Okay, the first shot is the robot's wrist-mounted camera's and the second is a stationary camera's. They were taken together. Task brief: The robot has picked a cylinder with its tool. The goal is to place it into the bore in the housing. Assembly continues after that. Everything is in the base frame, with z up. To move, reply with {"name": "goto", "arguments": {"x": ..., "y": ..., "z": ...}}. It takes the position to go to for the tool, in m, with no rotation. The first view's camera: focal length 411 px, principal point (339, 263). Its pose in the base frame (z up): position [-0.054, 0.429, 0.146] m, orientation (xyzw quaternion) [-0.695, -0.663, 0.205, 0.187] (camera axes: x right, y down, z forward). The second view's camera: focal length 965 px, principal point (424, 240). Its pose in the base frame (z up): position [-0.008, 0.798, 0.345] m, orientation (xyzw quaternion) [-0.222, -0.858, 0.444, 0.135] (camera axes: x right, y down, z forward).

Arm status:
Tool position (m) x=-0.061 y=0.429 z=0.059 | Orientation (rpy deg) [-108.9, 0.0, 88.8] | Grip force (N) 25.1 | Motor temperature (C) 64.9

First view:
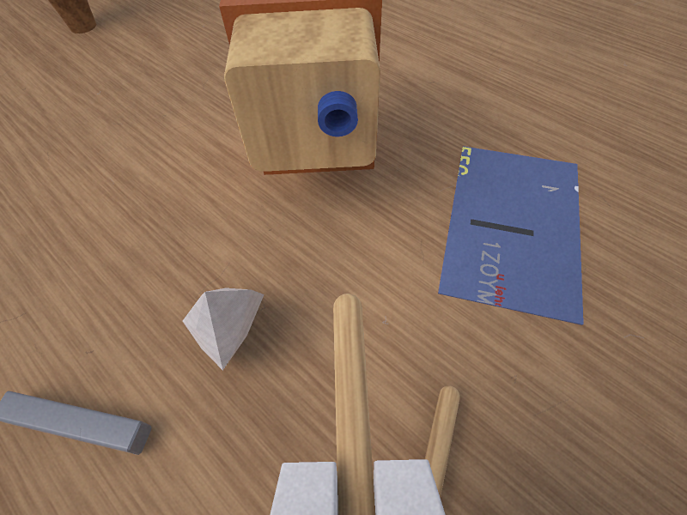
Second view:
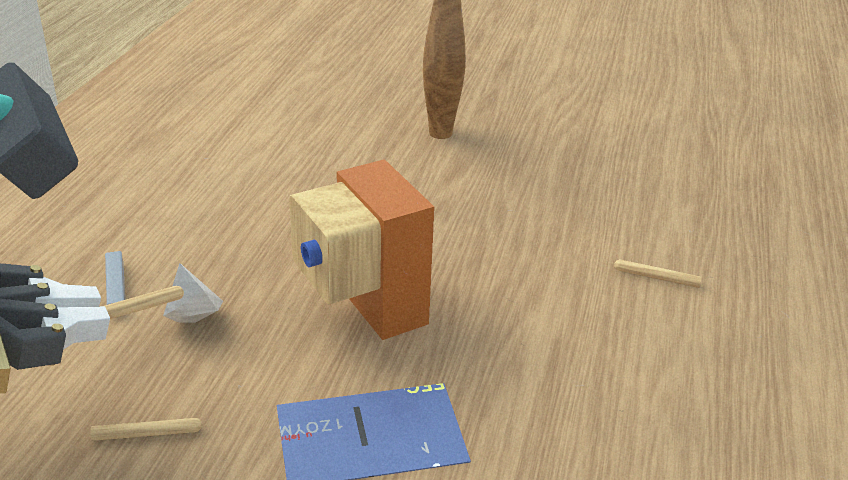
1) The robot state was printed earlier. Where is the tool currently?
x=-0.061 y=0.429 z=0.059

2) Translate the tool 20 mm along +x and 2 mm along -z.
{"name": "goto", "arguments": {"x": -0.041, "y": 0.429, "z": 0.057}}
